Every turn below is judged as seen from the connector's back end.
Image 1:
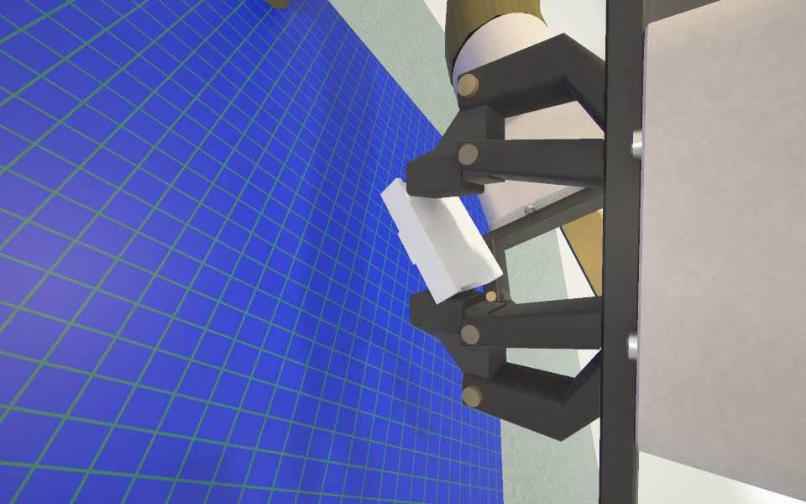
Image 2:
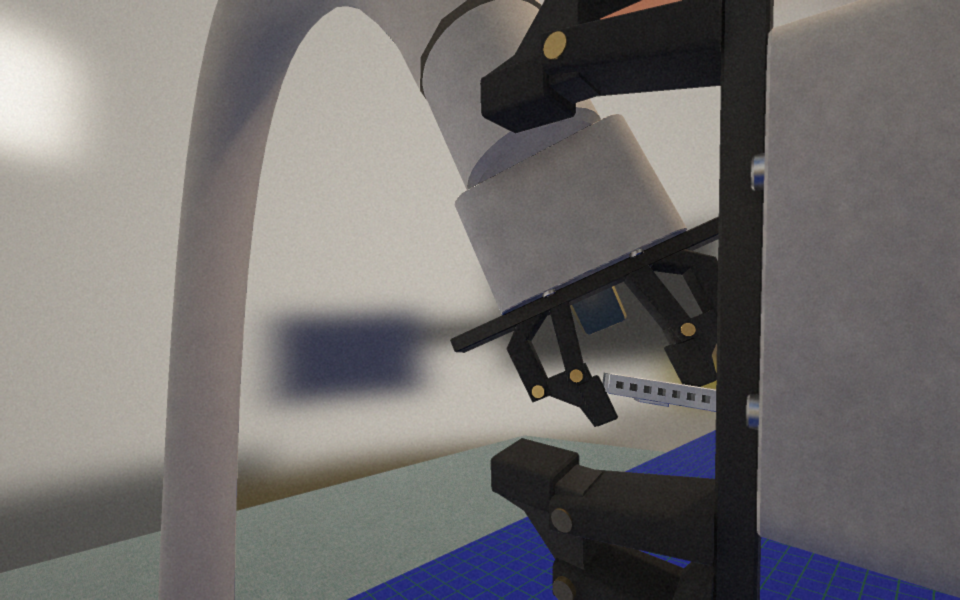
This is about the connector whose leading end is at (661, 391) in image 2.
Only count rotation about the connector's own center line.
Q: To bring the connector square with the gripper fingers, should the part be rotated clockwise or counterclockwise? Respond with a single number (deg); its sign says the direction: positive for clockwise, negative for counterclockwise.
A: 32
